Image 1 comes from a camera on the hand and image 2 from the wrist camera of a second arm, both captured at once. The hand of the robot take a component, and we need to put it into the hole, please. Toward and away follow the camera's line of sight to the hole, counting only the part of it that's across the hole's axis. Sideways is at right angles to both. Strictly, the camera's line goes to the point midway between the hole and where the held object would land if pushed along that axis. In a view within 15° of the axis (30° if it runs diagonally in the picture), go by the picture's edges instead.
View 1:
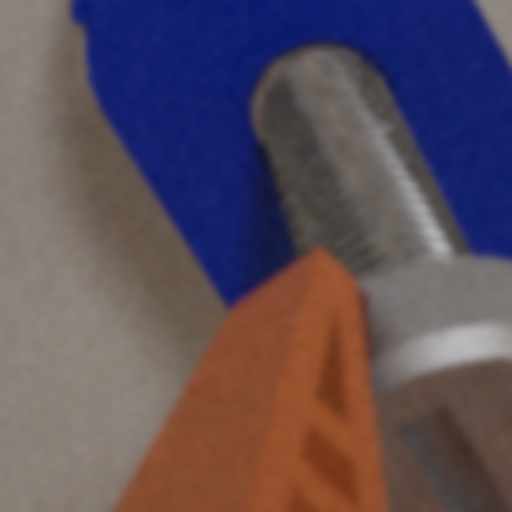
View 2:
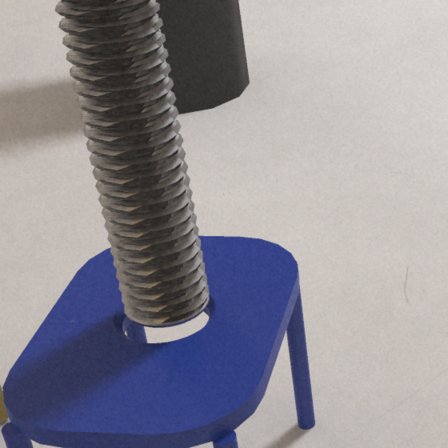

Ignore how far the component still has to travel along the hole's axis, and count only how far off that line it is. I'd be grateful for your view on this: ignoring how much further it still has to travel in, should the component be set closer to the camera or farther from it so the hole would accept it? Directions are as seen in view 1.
farther
